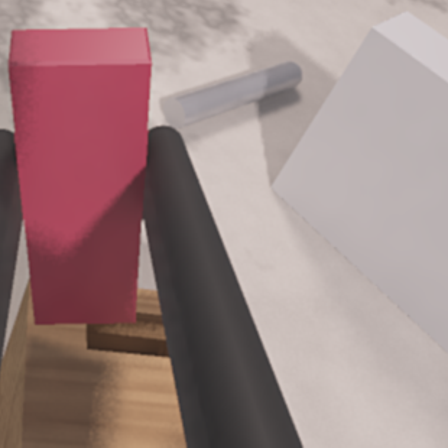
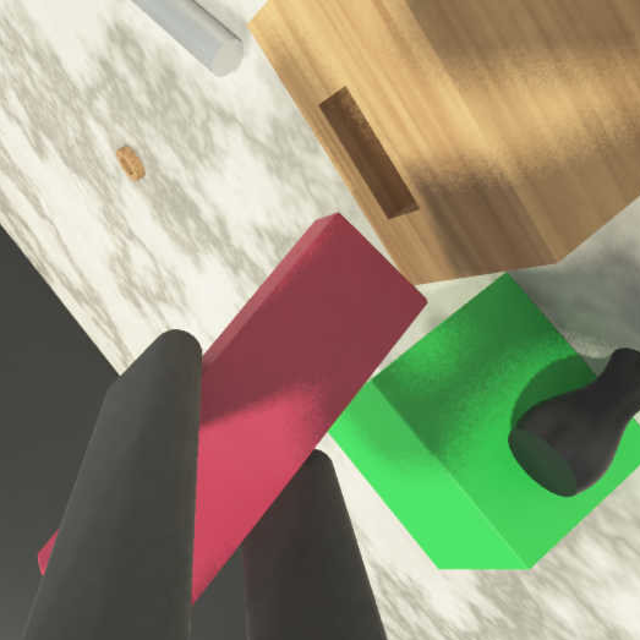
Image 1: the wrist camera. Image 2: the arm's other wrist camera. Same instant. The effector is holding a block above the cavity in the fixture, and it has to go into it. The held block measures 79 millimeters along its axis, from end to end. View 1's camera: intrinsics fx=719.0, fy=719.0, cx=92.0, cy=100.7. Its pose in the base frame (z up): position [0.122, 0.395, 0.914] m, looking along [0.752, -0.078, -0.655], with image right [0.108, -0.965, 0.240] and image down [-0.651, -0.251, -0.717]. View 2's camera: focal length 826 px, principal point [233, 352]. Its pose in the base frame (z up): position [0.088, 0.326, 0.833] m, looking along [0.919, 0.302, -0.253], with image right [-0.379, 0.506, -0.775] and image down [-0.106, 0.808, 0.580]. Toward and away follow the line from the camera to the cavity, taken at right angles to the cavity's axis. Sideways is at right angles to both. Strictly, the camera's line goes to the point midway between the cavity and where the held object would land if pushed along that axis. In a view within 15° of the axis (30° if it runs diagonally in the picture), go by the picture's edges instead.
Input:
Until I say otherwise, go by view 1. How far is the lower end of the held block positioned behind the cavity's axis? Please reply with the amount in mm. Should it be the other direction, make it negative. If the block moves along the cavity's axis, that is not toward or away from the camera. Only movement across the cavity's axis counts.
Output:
-7.6
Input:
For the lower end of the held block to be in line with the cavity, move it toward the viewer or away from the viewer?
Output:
Away
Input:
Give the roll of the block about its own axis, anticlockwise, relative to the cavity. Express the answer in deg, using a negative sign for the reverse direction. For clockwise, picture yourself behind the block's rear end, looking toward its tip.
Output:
0
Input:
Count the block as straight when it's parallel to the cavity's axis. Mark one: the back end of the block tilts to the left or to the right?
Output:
left
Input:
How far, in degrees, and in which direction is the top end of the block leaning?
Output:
13° to the left
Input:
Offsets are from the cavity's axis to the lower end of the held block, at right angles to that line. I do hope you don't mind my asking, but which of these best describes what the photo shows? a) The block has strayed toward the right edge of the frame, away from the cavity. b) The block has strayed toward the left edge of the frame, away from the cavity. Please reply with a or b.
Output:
b
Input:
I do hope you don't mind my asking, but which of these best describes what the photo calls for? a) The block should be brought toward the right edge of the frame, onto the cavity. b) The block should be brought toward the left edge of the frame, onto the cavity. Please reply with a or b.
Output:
a
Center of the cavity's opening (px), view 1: [134, 332]
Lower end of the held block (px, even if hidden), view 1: [84, 306]
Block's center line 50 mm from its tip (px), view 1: [81, 161]
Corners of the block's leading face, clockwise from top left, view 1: [38, 291], [130, 289], [132, 322], [37, 324]
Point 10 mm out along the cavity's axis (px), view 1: [146, 312]
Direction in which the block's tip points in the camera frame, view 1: [0.00, 0.75, 0.66]
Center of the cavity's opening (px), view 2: [368, 156]
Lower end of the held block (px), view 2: [372, 258]
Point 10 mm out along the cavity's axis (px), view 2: [327, 184]
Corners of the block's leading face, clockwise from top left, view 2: [320, 219], [339, 212], [426, 298], [402, 300]
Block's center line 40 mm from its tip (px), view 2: [236, 427]
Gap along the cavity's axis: 10.7 mm
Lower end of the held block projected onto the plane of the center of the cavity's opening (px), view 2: [414, 227]
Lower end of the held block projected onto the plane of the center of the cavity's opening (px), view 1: [74, 329]
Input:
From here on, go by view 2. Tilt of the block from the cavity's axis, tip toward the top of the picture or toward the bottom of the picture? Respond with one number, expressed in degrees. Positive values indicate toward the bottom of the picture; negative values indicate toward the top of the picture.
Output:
-14
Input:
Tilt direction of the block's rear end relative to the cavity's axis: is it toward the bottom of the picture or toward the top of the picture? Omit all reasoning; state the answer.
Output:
Down
